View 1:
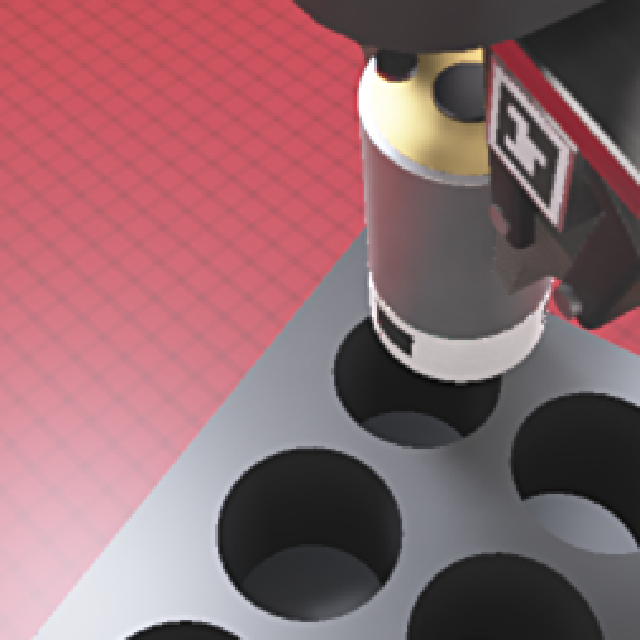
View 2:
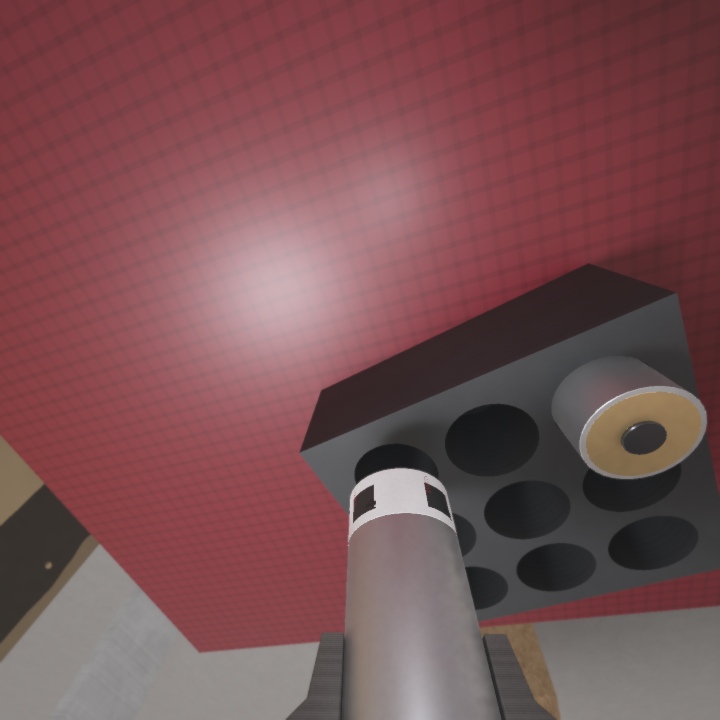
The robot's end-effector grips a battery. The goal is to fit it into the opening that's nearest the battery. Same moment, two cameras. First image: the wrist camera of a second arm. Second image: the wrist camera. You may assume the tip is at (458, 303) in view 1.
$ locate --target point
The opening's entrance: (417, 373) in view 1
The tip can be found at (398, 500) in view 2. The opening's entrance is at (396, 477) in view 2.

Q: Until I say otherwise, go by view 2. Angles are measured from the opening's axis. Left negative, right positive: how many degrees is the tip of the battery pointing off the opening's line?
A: -3°
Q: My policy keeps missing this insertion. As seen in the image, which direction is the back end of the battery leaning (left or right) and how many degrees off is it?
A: Right, 3 degrees
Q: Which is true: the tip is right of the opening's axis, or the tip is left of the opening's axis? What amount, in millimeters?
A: right, 0.6 mm
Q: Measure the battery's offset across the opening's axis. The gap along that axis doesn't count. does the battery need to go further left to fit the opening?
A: yes
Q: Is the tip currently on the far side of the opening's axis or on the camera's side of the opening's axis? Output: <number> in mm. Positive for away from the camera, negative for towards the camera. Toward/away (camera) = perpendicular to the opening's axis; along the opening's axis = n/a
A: -7.6
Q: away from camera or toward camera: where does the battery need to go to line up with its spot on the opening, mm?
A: away from camera, 7.6 mm
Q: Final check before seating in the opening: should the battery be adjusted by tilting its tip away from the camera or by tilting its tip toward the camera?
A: It should be adjusted by tilting its tip 6° away from the camera.
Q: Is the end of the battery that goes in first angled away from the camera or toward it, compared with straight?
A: toward
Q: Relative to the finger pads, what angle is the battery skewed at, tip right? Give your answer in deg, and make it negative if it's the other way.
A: 0
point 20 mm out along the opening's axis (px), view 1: (423, 314)
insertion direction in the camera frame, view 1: [-0.01, 0.68, 0.73]
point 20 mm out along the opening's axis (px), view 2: (397, 519)
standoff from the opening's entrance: 18.7 mm
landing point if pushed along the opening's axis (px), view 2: (397, 462)
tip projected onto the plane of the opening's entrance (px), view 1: (450, 358)
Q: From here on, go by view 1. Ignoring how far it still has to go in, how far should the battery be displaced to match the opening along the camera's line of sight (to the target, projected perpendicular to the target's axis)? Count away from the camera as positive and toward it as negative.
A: -4.5 mm
